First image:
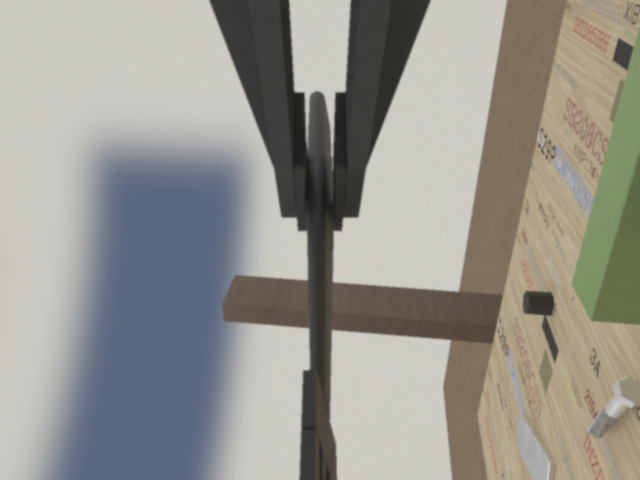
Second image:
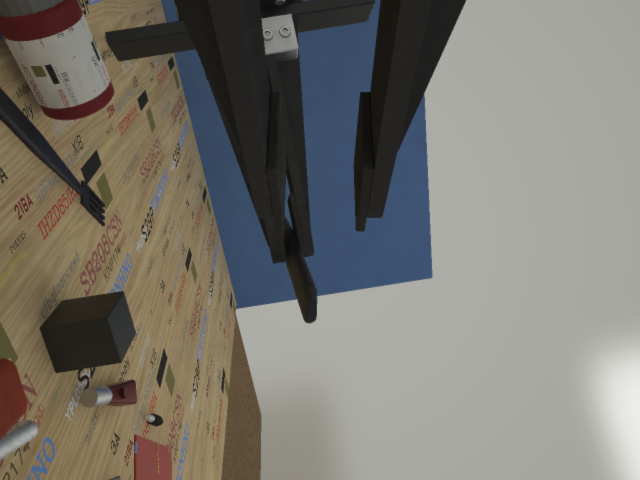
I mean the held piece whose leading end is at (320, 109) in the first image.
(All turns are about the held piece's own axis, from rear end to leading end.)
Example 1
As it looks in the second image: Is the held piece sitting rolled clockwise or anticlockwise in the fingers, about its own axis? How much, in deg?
Clockwise, 10 degrees
